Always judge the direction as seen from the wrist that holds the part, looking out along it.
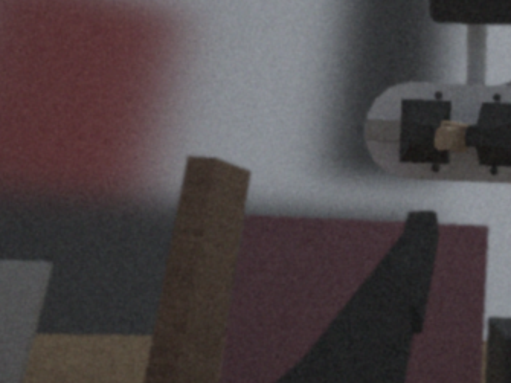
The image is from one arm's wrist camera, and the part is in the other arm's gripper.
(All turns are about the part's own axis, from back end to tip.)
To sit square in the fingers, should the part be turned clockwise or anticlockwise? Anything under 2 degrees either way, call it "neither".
clockwise

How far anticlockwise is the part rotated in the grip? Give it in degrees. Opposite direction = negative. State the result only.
7.1
